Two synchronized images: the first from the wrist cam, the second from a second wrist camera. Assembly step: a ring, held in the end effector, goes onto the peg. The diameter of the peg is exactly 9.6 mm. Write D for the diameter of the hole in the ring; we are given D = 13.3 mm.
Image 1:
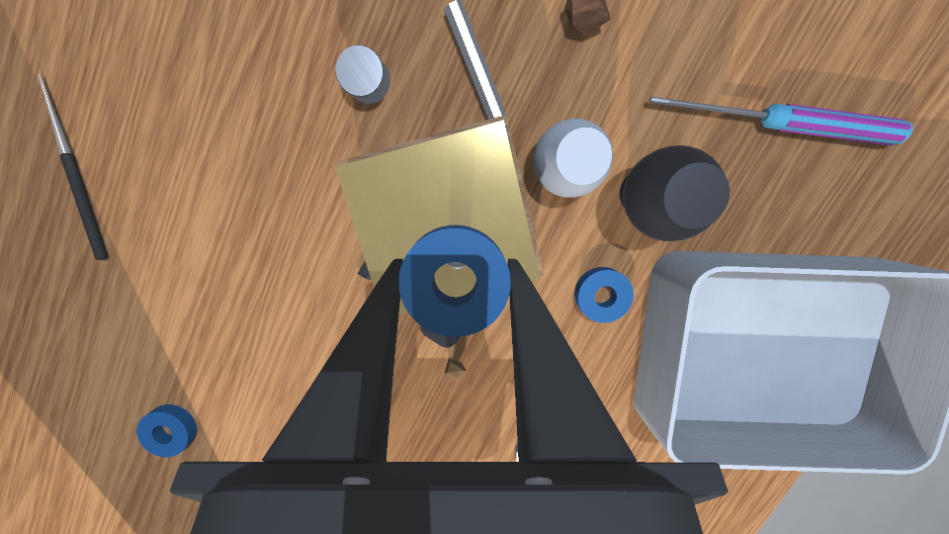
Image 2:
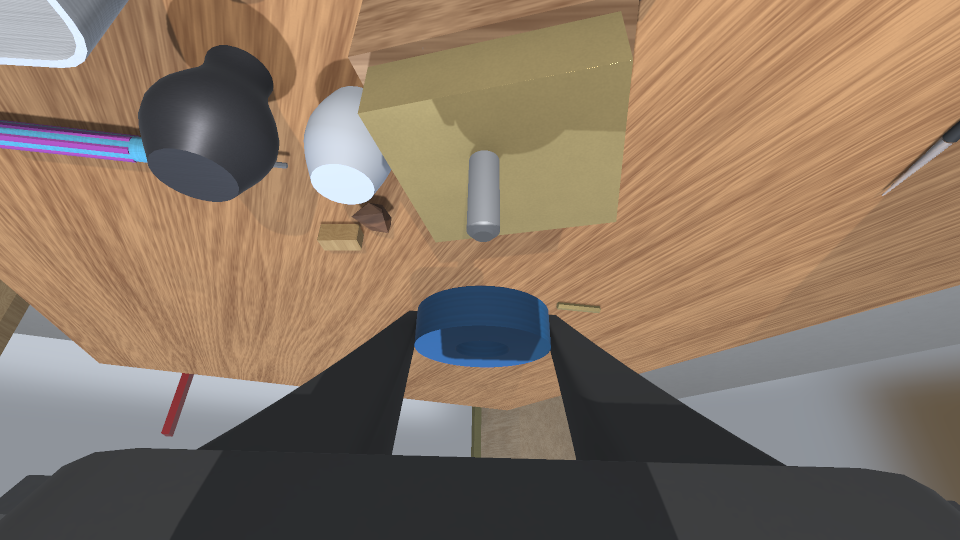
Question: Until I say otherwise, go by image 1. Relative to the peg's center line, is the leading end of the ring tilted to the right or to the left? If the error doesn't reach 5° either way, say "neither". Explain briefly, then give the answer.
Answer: Leading end at [455, 276]
10 mm back along its center line: [454, 284]
If it were straight, that would be at [454, 284]
The difference has a component of 0.0 px to the right
At about 3.43 px/mm, that's 0.0 / 3.43 = 0.0 mm
Its tail end leans asin(0.0 / 10) = 0° that way
Final answer: neither
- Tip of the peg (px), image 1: [457, 257]
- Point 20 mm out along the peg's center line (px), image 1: [456, 268]
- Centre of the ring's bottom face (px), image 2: [482, 313]
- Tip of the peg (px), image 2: [483, 236]
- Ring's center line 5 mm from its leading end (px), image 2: [482, 332]
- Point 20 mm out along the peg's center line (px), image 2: [482, 301]
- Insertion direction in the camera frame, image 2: [0.02, -0.88, 0.47]
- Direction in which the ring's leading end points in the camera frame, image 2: [0.02, -0.88, 0.47]
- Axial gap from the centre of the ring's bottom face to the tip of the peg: 24.1 mm
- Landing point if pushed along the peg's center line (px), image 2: [483, 233]
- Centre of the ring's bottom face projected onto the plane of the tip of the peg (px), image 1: [457, 261]
